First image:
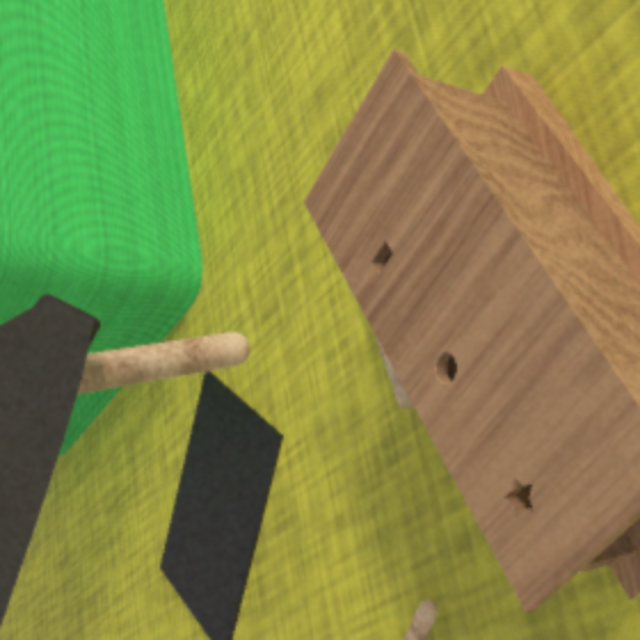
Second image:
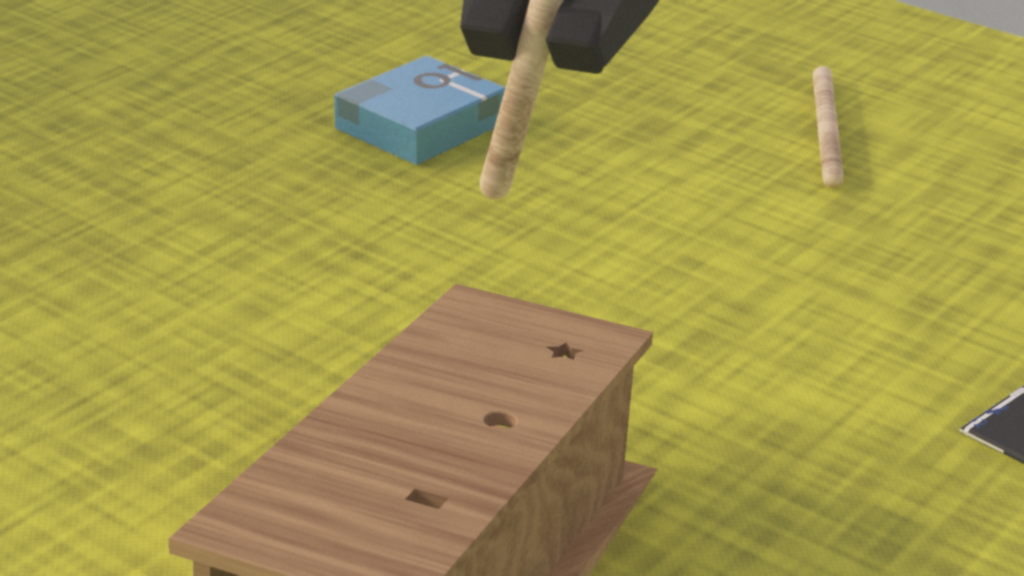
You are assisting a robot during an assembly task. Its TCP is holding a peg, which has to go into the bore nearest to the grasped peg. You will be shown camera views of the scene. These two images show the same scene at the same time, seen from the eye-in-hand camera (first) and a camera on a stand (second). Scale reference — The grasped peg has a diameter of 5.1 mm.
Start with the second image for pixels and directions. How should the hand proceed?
Swing the peg's tail end 11 deg left, pivoting on its tip. Shift the peg 4 mm right and 1 mm away from the camera. Then slide it straight in.
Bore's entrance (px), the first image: (445,368)
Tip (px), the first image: (248,346)
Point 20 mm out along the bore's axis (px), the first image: (357,369)
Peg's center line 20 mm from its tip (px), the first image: (108,369)
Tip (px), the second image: (491,197)
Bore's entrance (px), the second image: (500,419)
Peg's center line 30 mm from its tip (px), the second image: (540,25)
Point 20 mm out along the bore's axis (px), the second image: (507,314)
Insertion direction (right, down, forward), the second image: [-0.06, 0.90, 0.44]
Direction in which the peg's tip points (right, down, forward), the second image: [-0.25, 0.86, 0.45]
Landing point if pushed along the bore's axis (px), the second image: (478,420)
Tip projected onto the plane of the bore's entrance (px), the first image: (450,349)
